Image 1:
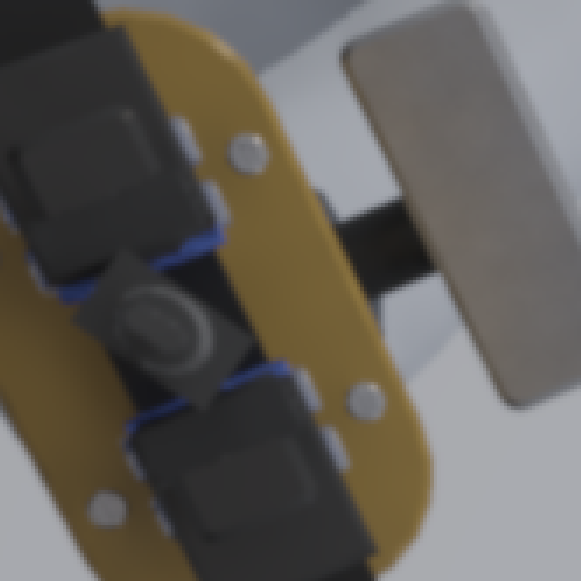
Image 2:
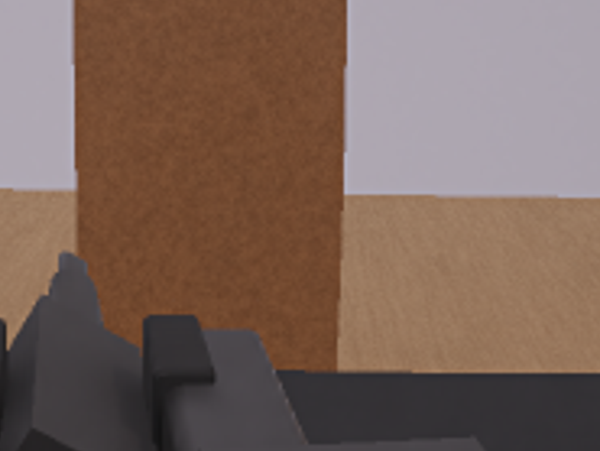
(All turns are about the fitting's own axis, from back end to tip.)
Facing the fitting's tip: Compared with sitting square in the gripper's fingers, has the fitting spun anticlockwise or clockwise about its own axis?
Anticlockwise

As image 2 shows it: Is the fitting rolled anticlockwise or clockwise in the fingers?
Clockwise

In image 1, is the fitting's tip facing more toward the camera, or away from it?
Toward
